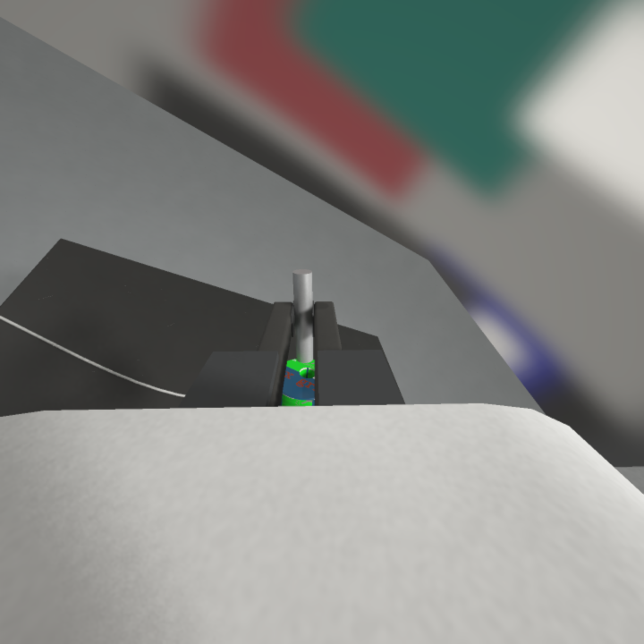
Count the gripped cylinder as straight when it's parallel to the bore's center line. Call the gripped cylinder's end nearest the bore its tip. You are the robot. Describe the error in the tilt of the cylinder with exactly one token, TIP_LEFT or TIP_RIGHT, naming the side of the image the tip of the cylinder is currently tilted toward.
TIP_RIGHT
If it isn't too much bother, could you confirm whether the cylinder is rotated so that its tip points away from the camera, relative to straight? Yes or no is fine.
No
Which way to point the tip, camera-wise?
Away from the camera.
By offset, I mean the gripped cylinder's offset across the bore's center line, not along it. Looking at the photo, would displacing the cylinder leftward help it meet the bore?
No
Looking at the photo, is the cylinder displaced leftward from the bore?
Yes
